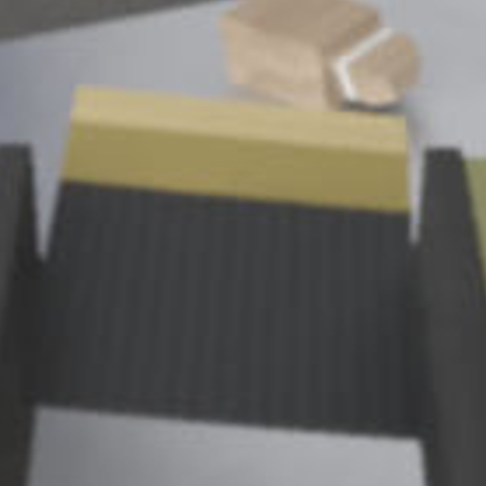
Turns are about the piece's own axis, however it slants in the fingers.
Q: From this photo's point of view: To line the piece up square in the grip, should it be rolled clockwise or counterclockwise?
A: counterclockwise

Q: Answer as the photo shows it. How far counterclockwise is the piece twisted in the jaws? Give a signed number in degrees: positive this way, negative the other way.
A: -5

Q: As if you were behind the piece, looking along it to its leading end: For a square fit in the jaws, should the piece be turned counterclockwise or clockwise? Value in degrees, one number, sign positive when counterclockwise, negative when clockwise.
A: +5
